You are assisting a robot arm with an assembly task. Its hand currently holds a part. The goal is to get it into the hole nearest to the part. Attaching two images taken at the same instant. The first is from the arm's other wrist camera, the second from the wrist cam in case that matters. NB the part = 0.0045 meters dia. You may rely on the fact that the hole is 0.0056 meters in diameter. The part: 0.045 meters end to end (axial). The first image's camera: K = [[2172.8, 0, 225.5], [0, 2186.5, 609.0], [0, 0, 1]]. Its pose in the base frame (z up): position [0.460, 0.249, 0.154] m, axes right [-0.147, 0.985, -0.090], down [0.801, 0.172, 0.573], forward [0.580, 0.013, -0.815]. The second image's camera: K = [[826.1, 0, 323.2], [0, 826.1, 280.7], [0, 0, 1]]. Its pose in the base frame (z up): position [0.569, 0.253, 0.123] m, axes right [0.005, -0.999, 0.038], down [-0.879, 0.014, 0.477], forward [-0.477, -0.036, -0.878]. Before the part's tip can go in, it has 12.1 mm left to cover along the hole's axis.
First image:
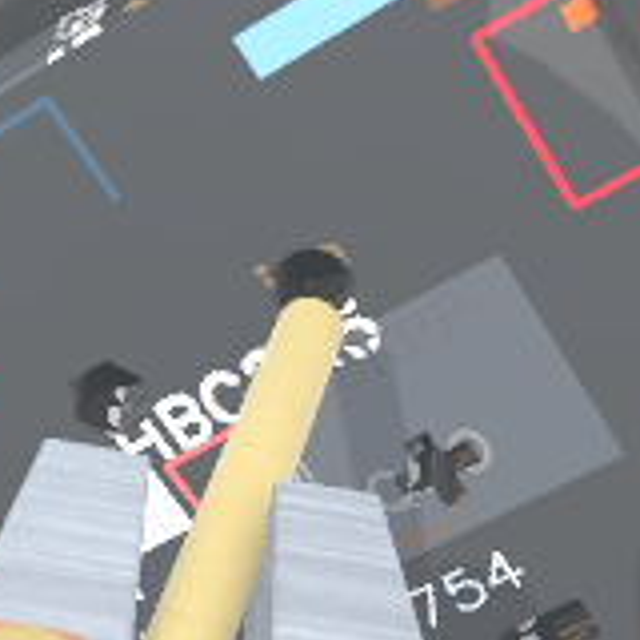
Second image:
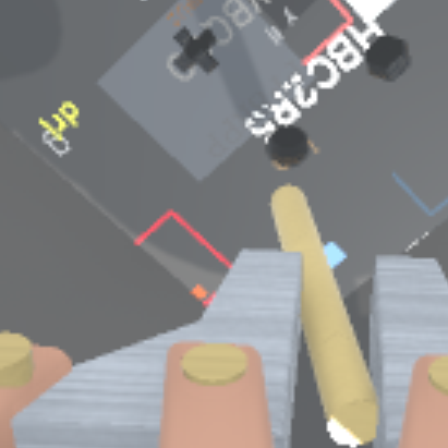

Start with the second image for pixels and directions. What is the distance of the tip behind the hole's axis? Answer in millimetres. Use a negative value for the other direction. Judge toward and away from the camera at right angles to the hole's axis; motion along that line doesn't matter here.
+3

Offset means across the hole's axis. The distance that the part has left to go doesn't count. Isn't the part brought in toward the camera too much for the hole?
No

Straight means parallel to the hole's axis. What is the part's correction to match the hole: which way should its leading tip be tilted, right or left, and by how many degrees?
Right, 7 degrees

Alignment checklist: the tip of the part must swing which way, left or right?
right

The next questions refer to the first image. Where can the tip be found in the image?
(310, 328)

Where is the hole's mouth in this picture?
(312, 287)

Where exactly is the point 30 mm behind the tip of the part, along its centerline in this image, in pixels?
(214, 573)

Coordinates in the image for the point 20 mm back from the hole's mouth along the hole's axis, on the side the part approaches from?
(295, 430)

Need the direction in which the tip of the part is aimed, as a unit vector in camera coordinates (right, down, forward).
[0.21, -0.55, 0.81]

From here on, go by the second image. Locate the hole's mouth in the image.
(287, 146)

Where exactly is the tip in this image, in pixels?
(288, 201)

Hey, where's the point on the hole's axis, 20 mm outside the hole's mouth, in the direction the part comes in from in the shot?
(287, 203)

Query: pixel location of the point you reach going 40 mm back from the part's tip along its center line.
(345, 385)

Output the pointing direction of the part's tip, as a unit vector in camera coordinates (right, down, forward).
[-0.16, -0.47, 0.87]

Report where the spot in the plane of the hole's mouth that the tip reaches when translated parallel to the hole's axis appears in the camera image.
(288, 167)

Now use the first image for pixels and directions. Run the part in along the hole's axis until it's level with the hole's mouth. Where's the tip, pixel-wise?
(320, 248)

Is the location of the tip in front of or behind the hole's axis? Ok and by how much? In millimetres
in front, 3 mm

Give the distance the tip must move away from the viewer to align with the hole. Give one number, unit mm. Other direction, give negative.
+3
